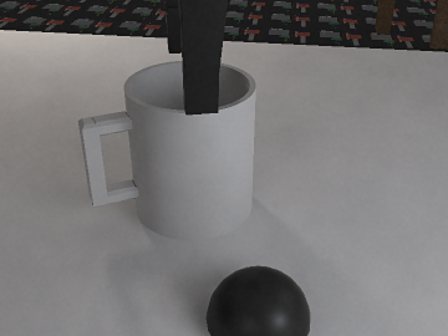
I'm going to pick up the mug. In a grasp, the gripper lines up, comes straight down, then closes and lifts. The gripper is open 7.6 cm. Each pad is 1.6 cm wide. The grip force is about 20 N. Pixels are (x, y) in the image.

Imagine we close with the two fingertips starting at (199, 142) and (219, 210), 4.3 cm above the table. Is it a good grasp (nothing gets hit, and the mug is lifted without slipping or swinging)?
Yes
